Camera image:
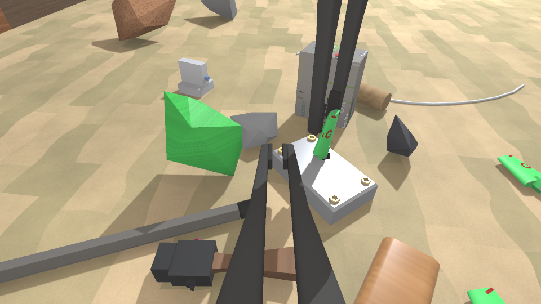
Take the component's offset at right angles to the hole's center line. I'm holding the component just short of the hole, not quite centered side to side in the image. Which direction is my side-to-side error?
Leftward.

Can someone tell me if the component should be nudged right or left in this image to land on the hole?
It should be nudged right.

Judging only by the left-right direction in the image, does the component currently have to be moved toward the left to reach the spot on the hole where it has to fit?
No

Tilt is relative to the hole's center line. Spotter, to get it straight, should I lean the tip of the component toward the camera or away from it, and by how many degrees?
Away from the camera, 7°

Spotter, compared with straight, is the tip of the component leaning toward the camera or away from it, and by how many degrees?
Toward the camera, 7°

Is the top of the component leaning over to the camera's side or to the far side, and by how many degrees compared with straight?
To the far side, 7 degrees.

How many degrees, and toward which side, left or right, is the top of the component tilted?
8 degrees, right

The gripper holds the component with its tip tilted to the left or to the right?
The tip is tilted to the left.

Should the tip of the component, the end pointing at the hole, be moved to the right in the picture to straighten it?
Yes

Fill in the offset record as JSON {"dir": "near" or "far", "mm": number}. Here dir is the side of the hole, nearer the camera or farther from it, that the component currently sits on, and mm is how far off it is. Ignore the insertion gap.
{"dir": "near", "mm": 2.4}

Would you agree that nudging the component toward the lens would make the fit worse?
Yes

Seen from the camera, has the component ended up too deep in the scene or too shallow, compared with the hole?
Too shallow
